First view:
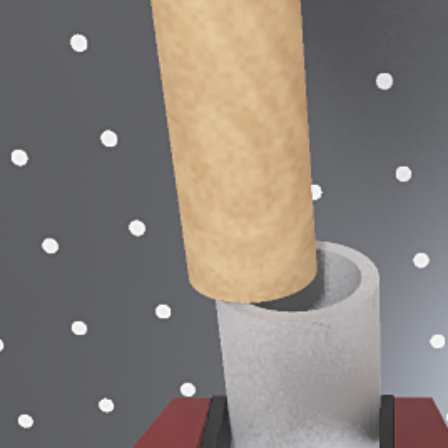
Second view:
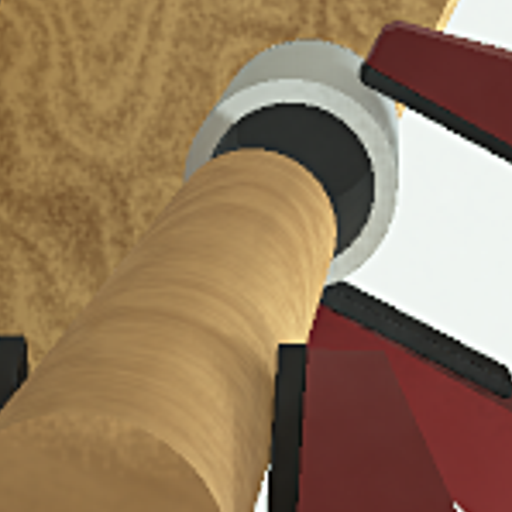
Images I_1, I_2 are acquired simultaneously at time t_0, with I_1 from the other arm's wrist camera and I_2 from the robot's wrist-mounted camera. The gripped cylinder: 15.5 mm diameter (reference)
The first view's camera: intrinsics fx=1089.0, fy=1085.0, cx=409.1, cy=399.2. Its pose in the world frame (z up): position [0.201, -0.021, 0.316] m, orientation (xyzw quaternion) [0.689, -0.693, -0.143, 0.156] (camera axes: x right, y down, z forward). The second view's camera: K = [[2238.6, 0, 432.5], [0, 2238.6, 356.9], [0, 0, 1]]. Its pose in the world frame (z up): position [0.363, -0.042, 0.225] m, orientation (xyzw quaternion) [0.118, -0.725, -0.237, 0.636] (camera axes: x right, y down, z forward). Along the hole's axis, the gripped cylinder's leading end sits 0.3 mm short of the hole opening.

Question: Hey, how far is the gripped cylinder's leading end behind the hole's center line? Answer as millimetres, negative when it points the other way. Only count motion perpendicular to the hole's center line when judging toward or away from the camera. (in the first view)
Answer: +1.8

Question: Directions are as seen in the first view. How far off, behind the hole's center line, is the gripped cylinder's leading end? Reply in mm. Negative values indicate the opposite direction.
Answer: +1.8

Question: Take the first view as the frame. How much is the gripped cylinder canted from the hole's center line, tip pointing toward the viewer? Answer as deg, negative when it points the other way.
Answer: +1.4

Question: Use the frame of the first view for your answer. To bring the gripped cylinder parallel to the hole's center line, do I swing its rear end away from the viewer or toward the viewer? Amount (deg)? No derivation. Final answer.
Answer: toward, 1.4°

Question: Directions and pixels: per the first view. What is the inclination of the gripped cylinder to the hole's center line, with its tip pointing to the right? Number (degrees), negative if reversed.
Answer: +0.4

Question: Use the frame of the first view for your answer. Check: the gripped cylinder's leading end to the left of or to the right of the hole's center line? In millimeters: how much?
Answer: left, 5.2 mm

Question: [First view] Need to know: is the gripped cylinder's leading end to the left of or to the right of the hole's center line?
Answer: left
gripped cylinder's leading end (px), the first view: (253, 271)
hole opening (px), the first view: (297, 278)
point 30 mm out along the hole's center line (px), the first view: (280, 29)
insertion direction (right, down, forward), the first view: [0.00, 0.81, 0.59]
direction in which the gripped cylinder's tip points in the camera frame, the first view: [0.01, 0.82, 0.57]
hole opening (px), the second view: (290, 186)
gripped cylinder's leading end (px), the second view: (253, 231)
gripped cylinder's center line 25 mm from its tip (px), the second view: (225, 283)
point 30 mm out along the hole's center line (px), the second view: (272, 243)
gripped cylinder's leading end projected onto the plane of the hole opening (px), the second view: (253, 231)
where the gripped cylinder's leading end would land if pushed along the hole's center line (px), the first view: (253, 274)

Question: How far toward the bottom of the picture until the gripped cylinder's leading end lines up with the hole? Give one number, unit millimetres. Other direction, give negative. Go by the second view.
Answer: -4.2

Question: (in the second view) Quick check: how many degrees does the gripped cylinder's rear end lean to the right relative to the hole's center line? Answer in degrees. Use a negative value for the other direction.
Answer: -1.4

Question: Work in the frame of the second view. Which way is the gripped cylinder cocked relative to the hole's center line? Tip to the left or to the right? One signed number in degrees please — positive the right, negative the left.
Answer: +1.4

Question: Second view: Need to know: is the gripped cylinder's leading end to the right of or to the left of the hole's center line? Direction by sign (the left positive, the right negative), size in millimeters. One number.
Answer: +3.6
